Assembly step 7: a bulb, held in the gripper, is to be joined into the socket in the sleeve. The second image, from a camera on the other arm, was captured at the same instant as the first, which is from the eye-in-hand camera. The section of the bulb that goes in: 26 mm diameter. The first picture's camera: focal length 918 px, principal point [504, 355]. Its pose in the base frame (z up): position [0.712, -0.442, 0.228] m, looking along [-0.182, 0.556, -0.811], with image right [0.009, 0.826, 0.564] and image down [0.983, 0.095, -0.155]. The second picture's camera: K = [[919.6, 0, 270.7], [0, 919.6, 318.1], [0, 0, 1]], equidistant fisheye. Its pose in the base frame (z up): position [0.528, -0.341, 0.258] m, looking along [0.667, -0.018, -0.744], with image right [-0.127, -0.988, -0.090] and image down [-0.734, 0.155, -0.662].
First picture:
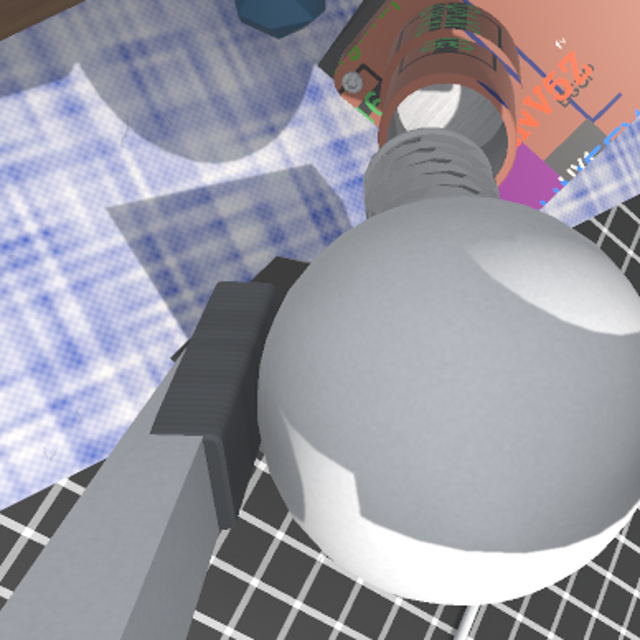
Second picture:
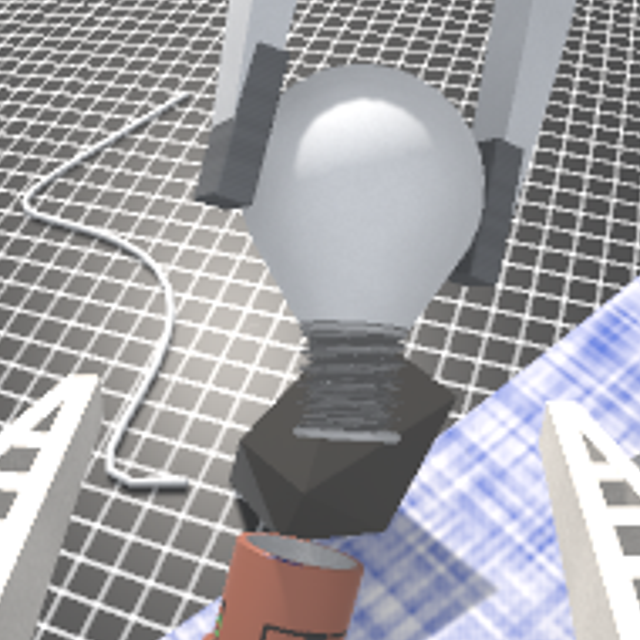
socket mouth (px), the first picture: [447, 143]
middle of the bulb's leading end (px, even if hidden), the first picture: [429, 183]
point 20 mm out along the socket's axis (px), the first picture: [444, 180]
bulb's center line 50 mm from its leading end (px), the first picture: [457, 353]
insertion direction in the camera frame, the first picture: [-0.02, -0.57, 0.82]
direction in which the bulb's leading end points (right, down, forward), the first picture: [-0.15, -0.66, 0.73]
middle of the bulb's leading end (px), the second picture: [346, 438]
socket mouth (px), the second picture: [301, 551]
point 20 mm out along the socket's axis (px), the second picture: [322, 469]
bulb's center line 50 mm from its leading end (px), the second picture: [359, 226]
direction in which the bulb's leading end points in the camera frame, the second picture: [-0.07, 0.99, -0.10]
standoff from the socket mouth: 28.6 mm
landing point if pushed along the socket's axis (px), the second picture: [316, 555]
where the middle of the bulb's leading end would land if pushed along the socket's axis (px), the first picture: [436, 130]

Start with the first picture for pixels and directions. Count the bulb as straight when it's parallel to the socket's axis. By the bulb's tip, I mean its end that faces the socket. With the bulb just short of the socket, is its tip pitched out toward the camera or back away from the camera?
Out toward the camera

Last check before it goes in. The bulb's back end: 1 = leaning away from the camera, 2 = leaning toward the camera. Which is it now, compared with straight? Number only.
1

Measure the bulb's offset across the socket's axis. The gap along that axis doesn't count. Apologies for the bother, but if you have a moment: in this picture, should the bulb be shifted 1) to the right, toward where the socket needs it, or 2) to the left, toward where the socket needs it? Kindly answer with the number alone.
1

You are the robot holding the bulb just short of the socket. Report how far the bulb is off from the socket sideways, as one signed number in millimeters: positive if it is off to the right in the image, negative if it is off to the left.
-2.8 mm

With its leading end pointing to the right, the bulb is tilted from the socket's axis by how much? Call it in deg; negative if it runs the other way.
-8

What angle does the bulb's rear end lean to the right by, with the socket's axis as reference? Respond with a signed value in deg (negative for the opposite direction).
8

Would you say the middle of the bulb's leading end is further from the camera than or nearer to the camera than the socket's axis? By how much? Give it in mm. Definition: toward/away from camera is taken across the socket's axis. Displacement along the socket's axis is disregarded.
nearer, 2.7 mm

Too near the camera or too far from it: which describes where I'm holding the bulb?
Too near the camera.
